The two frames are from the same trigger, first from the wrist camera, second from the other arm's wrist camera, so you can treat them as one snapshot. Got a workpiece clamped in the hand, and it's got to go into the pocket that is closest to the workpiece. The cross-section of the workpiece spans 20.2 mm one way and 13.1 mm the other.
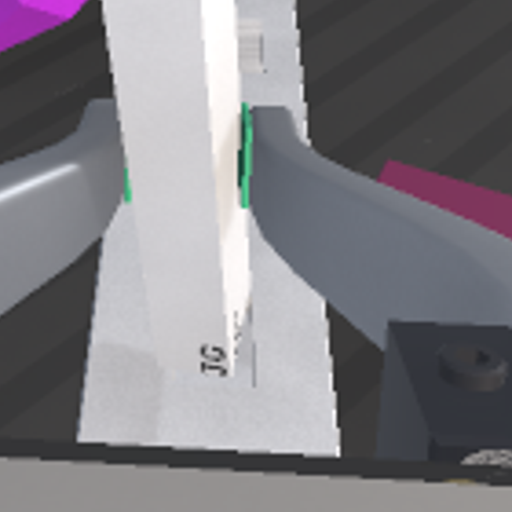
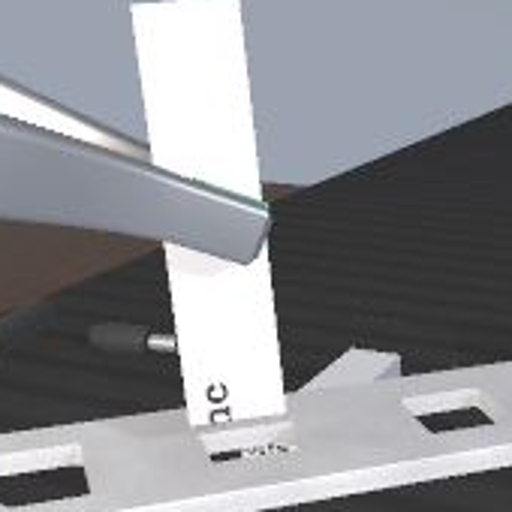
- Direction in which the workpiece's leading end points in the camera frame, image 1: [0.10, 0.77, 0.63]
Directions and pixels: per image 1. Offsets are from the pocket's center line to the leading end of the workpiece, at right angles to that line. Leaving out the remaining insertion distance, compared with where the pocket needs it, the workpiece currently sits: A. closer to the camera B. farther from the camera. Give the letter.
A
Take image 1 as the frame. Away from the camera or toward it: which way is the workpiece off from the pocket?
toward
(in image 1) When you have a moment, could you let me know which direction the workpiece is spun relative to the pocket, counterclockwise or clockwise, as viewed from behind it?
Clockwise
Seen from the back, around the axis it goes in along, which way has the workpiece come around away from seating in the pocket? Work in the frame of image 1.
Clockwise
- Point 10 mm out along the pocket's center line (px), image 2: [252, 398]
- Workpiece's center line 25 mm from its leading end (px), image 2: [223, 298]
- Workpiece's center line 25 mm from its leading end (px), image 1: [196, 233]
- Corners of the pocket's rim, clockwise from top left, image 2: [198, 434], [293, 420], [312, 446], [212, 462]
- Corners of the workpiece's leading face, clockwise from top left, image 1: [182, 278], [250, 286], [230, 378], [157, 367]
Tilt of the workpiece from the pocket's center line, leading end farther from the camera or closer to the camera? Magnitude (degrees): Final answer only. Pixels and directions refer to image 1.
4 degrees farther
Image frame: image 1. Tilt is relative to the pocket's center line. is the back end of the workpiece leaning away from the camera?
no
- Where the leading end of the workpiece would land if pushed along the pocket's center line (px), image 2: [238, 440]
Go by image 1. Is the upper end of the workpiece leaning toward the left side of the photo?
Yes
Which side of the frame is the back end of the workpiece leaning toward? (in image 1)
Left
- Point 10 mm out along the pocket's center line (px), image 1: [214, 302]
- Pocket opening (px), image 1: [214, 338]
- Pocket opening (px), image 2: [254, 440]
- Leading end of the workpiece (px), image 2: [237, 409]
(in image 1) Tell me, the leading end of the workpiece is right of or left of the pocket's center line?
Left
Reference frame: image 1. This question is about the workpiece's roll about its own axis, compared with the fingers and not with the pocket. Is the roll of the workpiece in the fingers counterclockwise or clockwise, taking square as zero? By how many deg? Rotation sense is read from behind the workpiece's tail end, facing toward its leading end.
11 degrees clockwise
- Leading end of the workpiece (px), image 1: [205, 325]
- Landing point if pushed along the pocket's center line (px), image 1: [205, 351]
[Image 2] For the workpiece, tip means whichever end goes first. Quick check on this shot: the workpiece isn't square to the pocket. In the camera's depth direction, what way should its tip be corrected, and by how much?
Away from the camera, 3°
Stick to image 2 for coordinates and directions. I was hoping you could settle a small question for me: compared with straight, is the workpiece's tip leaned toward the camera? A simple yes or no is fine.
Yes
